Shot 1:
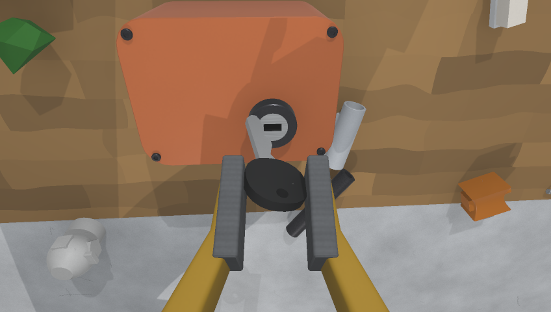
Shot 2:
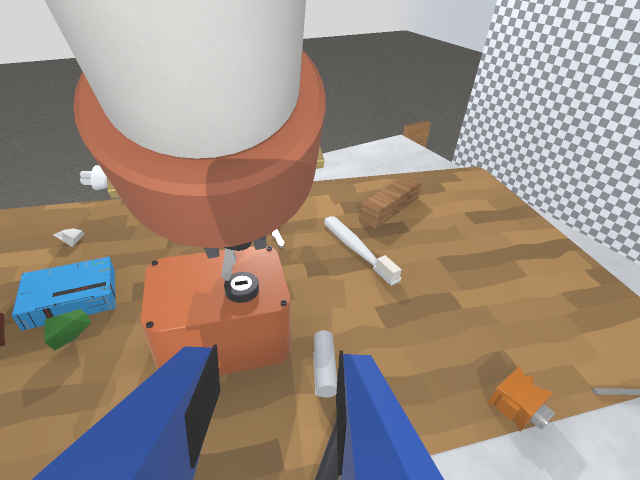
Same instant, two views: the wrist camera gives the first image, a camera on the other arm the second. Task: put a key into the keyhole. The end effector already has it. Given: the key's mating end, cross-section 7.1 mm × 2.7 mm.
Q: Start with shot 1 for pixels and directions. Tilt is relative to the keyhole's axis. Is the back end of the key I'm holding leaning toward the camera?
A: No.

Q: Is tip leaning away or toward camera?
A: toward

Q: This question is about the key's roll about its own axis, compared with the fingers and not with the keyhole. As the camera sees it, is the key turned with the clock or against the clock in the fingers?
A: with

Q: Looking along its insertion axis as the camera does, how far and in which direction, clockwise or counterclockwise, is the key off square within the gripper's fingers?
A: It's 18.6° clockwise off square in the fingers.

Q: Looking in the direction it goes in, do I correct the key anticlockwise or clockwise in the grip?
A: anticlockwise

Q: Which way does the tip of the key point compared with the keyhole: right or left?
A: Left

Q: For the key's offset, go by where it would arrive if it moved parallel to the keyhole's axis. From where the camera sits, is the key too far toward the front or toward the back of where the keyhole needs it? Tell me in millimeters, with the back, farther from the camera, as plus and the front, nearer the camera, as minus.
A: -5.3 mm

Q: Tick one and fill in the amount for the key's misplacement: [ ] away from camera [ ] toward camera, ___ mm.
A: Toward camera, 5.3 mm

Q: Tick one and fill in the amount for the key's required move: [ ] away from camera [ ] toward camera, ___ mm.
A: Away from camera, 5.3 mm

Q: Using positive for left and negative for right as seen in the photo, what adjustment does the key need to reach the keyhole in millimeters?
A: -8.1 mm

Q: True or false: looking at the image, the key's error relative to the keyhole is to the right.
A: False

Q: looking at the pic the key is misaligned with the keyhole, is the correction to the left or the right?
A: to the right

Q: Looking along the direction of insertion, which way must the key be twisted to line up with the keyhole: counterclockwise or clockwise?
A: counterclockwise

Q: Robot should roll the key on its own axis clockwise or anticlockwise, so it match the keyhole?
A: anticlockwise

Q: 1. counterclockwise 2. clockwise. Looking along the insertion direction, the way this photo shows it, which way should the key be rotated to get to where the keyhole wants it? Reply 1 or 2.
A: 1
